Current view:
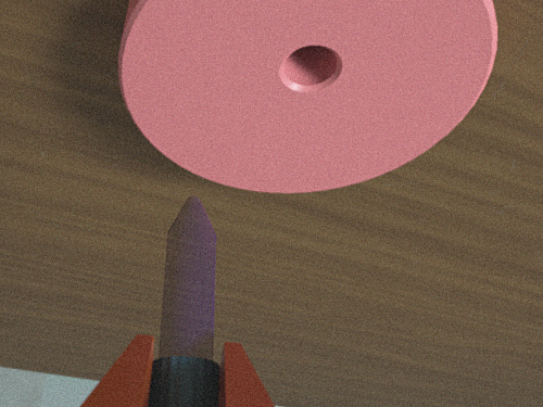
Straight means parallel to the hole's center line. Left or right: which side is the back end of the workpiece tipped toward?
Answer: Right
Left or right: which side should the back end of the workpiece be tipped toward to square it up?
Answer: Left
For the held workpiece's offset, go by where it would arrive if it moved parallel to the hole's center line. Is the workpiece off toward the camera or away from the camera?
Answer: toward the camera
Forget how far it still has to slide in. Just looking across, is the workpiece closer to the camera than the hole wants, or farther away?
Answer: closer
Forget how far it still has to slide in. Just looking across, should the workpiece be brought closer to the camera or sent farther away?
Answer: farther away
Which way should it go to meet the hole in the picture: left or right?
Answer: Right
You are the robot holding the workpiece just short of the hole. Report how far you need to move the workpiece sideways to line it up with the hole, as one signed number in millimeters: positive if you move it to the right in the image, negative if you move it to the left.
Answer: +28 mm
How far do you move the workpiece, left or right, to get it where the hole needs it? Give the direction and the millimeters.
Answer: 28 mm right
